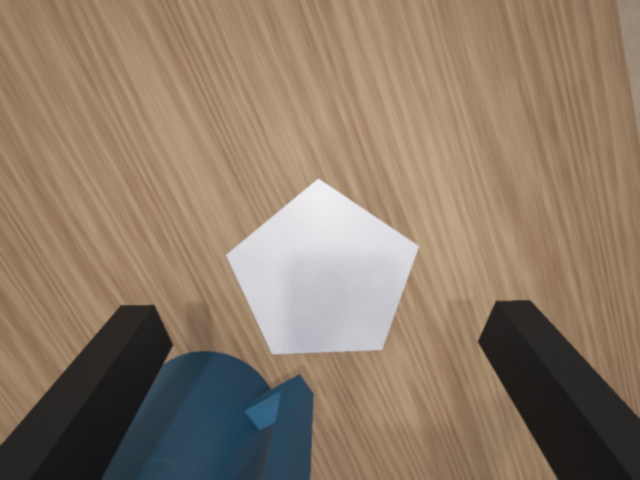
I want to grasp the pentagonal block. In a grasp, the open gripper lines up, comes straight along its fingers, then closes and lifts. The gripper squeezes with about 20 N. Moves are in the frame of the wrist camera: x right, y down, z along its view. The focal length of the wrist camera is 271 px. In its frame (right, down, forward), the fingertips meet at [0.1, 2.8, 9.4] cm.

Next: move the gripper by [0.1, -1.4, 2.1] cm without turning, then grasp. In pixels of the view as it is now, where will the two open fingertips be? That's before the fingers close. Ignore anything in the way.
[197, 274] and [455, 271]

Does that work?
No
